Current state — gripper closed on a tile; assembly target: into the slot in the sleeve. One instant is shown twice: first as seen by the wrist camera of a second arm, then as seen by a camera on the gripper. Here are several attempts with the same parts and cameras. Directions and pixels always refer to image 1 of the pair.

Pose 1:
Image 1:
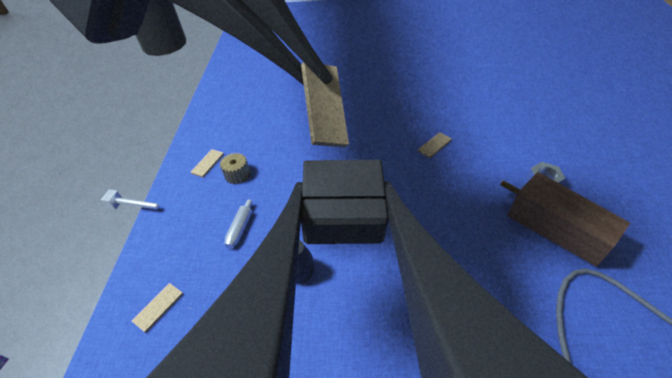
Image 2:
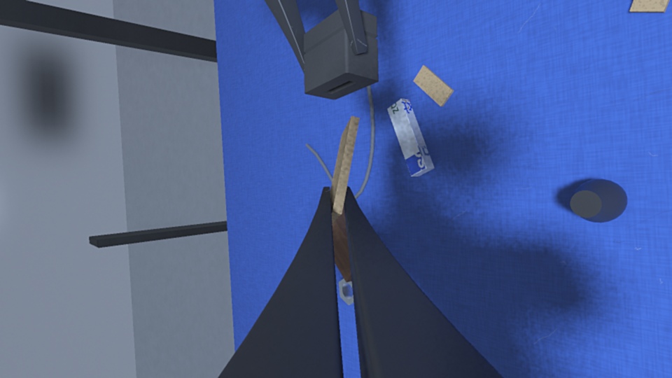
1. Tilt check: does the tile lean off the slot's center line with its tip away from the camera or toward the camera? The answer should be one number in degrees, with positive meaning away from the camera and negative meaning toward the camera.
+20
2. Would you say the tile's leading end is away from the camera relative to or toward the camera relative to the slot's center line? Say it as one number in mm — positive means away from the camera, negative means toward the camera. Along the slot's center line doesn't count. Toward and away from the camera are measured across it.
+1.2
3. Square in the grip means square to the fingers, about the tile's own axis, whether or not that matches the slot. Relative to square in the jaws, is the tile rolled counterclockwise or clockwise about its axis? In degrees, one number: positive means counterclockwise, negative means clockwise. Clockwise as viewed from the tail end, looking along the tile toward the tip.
-11
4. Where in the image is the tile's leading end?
(330,144)
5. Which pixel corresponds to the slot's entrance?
(342,174)
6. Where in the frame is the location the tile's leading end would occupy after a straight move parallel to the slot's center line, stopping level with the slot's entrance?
(330,176)

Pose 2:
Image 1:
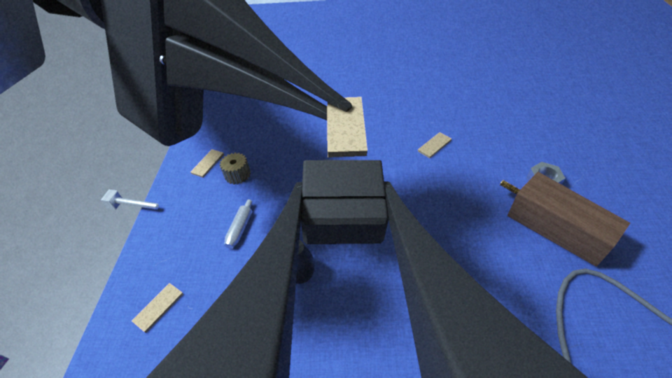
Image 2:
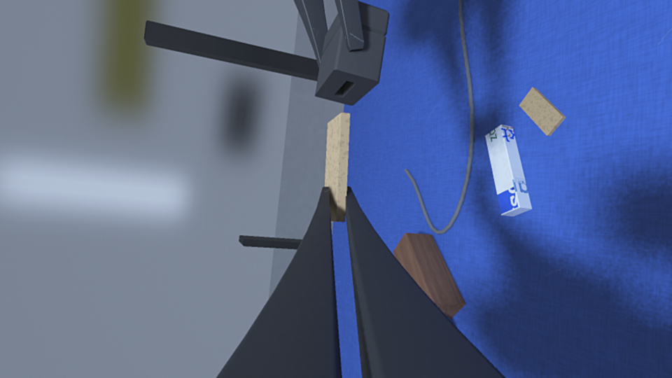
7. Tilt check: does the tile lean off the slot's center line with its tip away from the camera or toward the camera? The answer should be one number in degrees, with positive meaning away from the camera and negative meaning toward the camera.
-7
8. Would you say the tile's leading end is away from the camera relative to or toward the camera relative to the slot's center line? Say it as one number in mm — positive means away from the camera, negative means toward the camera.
+0.2
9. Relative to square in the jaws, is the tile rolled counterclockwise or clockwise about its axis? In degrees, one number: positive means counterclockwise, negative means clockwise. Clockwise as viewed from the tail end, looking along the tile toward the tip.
-16
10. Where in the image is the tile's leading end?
(347,154)
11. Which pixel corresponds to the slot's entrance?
(342,174)
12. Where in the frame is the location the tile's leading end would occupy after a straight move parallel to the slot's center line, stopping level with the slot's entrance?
(348,174)

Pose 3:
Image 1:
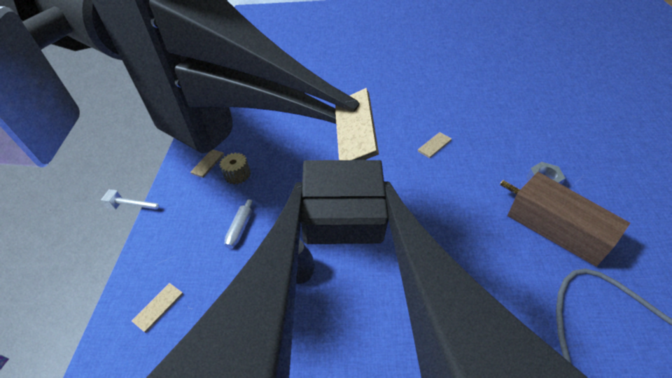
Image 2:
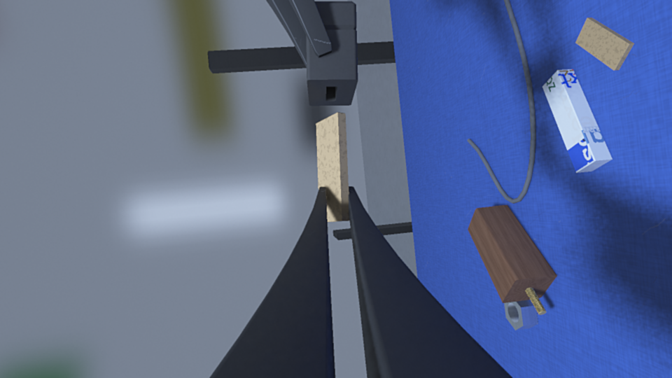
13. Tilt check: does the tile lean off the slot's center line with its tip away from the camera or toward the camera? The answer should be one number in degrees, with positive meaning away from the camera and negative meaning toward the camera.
-1
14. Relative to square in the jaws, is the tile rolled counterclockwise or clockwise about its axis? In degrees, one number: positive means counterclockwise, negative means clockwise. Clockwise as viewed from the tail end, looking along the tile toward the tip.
-29
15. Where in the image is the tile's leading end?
(359,159)
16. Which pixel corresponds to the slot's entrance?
(342,174)
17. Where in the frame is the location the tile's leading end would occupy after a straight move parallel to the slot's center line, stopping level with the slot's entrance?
(360,173)

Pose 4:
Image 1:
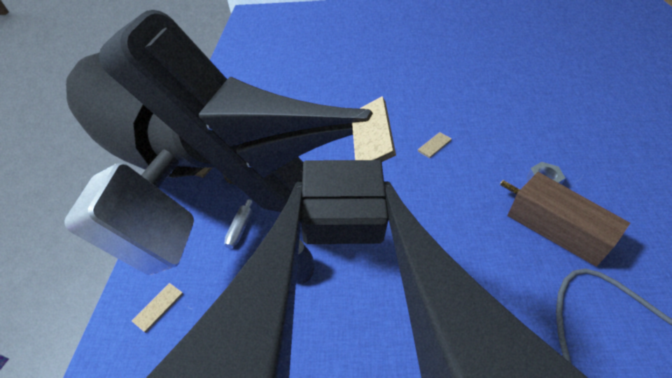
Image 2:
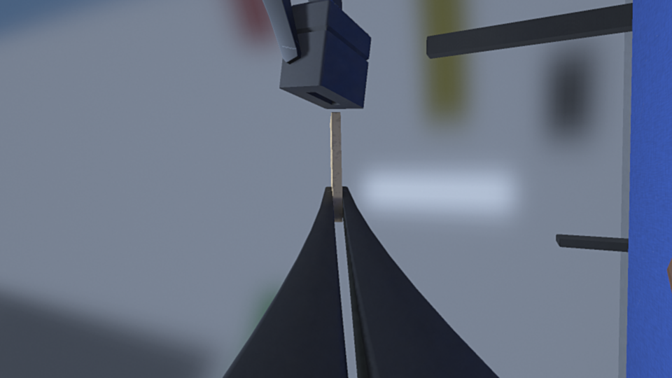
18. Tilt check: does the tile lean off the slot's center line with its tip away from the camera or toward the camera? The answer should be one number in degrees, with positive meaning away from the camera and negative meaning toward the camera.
-8
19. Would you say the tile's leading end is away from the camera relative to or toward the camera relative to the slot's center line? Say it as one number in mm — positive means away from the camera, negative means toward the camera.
-1.5
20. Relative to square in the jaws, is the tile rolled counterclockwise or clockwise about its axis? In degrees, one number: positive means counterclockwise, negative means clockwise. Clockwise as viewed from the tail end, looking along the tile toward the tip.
0
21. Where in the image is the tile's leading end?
(375,161)
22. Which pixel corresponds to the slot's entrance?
(342,174)
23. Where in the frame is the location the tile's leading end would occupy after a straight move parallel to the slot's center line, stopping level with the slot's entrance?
(376,169)

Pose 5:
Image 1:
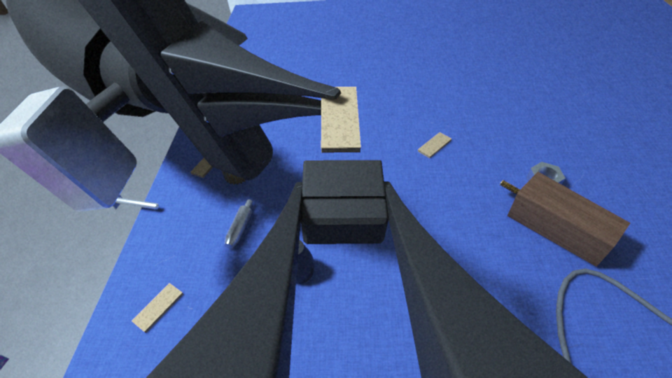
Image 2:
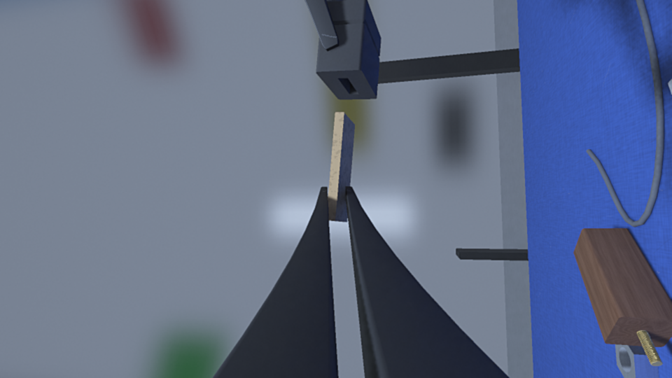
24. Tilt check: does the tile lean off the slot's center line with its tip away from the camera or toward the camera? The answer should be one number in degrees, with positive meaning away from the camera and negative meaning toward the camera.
0
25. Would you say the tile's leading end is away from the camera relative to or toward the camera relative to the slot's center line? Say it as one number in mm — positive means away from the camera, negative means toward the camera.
-0.1
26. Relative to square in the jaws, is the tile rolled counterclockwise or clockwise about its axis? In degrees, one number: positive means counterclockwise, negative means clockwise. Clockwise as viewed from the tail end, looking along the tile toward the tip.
+19
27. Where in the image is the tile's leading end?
(340,150)
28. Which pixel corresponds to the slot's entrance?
(342,174)
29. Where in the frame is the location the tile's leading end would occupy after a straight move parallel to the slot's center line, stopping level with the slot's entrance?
(341,173)
